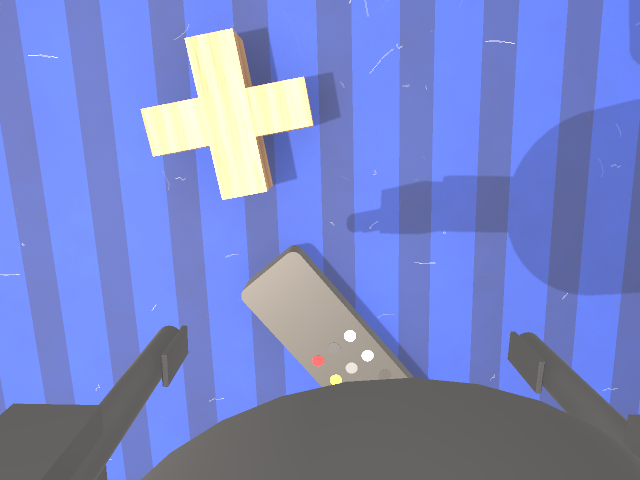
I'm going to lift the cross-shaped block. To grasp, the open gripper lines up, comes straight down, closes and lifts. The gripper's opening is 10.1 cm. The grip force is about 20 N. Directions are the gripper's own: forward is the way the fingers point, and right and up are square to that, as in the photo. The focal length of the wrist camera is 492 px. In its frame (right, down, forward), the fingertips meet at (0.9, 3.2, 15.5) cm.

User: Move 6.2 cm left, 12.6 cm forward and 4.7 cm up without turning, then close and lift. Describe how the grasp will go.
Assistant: It's held firmly, and lifts cleanly.

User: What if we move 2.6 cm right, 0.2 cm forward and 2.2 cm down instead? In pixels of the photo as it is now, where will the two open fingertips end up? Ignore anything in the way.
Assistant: (272, 401) and (579, 406)

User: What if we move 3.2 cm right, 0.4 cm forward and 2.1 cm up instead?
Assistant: (290, 274) and (611, 280)

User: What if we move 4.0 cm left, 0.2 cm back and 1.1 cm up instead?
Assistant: (52, 305) and (383, 311)

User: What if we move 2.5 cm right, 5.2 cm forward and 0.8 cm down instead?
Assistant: (281, 307) and (519, 312)
